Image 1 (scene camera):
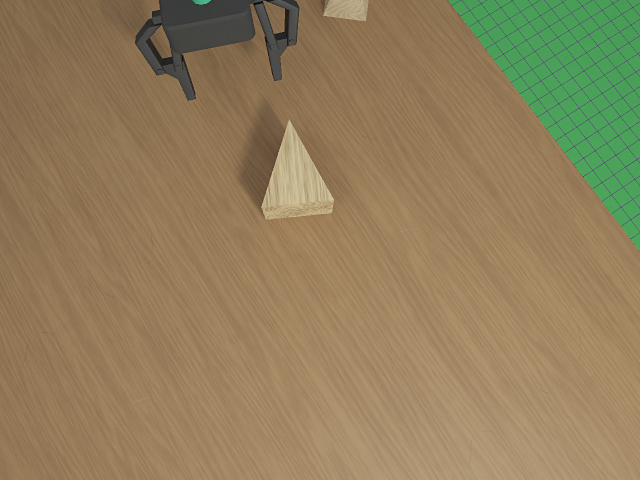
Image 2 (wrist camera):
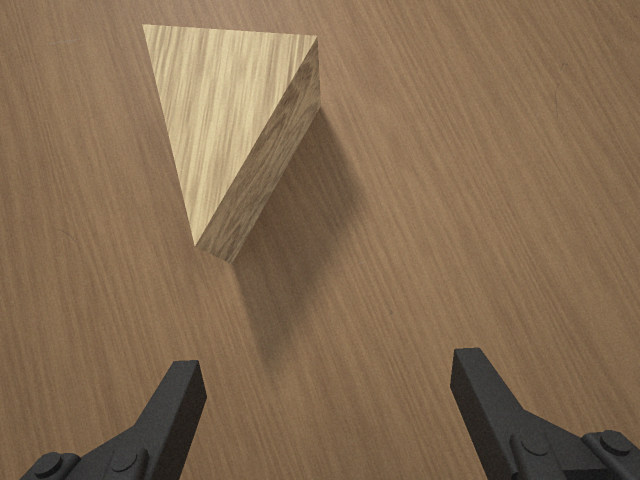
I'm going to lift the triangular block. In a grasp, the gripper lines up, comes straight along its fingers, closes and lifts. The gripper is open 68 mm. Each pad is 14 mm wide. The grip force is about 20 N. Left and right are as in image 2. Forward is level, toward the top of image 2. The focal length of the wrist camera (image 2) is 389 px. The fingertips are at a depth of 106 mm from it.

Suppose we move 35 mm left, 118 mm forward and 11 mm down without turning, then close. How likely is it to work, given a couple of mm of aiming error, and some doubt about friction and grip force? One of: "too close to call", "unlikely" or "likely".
too close to call

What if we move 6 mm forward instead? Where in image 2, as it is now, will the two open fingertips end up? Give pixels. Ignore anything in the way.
[204, 358] and [450, 347]
